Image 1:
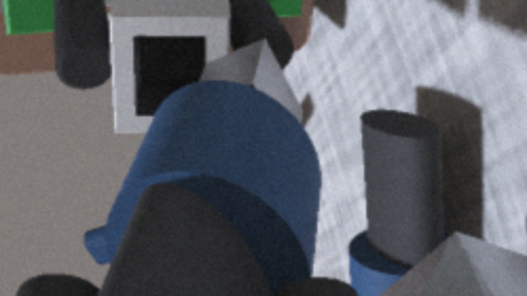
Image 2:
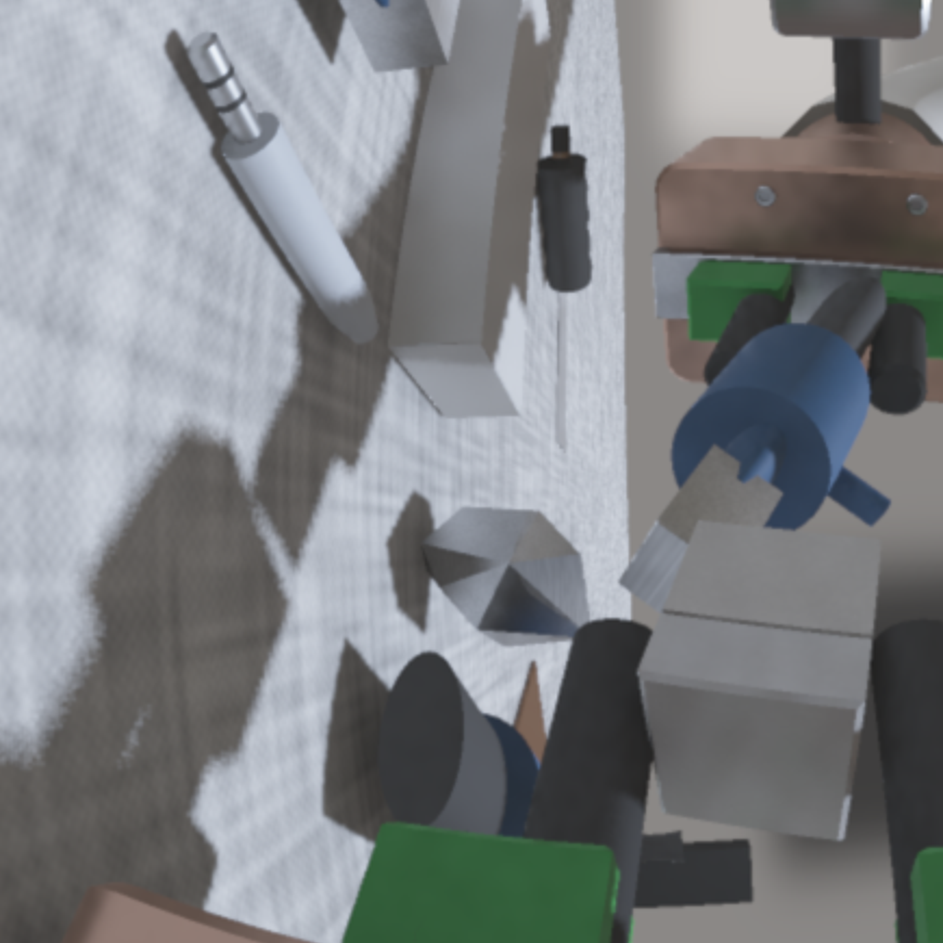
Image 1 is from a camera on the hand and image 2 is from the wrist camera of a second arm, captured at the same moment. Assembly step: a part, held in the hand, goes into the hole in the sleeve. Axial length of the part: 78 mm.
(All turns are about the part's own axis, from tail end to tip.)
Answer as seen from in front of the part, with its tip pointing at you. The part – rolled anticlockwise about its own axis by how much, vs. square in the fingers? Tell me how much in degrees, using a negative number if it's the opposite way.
-30

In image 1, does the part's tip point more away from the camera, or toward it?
away

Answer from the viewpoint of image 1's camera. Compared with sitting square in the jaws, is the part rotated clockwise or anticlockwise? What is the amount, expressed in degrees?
anticlockwise, 30°

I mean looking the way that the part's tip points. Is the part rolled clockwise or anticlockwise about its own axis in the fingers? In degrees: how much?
anticlockwise, 30°
